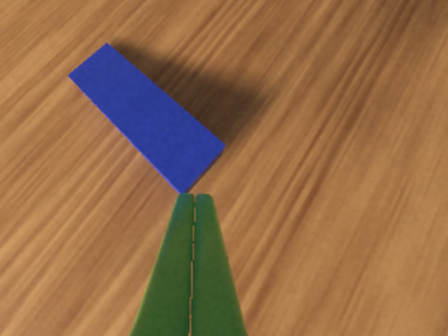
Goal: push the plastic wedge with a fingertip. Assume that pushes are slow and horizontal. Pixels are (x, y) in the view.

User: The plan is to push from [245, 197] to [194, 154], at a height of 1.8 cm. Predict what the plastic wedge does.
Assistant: It slides along with almost no turn.
